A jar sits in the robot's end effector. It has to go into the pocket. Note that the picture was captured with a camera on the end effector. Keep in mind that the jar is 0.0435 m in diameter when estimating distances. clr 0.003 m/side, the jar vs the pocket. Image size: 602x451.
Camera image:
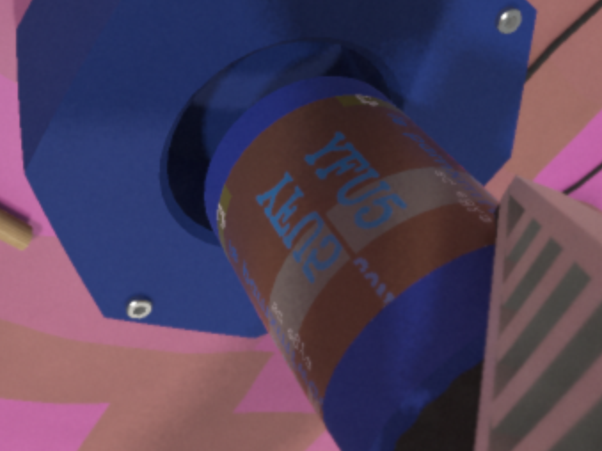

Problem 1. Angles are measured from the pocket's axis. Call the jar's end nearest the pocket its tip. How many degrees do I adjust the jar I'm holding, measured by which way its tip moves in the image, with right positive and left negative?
4°
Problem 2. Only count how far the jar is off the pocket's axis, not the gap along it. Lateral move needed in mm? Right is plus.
-1 mm
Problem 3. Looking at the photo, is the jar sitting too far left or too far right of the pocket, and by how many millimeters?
Too far right, 1 mm
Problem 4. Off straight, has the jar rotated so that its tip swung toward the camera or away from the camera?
Away from the camera
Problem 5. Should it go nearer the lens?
Yes
